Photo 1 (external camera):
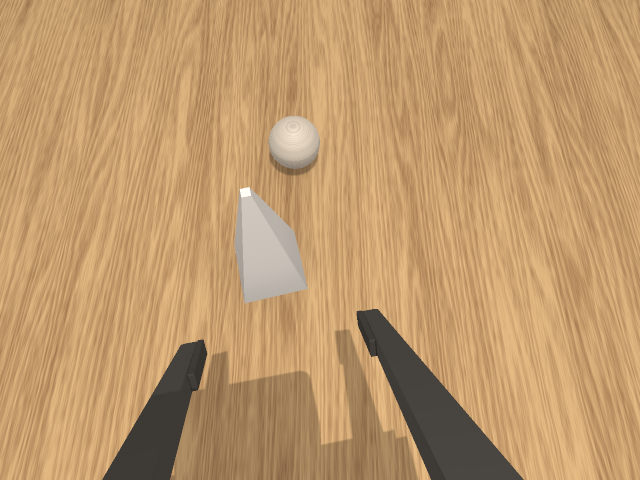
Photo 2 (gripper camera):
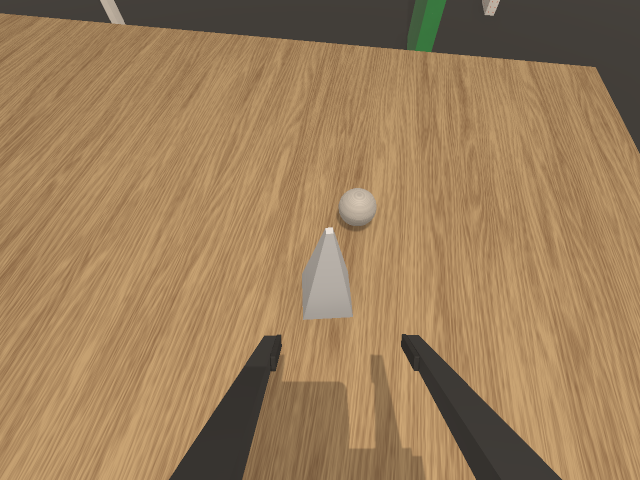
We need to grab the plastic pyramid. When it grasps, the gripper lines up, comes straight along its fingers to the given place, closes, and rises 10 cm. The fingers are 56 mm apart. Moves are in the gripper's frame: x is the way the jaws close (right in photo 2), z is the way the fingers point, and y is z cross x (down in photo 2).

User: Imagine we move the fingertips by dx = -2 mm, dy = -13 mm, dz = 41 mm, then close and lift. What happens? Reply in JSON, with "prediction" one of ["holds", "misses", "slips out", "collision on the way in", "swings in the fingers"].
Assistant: {"prediction": "misses"}

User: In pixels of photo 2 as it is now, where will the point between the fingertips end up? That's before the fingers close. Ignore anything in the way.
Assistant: (334, 288)

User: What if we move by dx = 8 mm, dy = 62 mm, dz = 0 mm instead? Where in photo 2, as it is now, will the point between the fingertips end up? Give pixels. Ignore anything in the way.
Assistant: (356, 456)

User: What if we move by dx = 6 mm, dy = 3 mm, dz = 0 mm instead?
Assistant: (354, 346)

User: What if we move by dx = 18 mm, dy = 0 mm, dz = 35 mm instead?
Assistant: (368, 312)

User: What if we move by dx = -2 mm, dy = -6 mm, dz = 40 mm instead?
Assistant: (334, 299)

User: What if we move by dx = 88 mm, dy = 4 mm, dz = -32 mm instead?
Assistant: (583, 389)

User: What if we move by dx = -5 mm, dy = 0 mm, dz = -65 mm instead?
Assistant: (339, 455)

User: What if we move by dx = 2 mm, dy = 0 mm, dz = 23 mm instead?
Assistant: (343, 320)
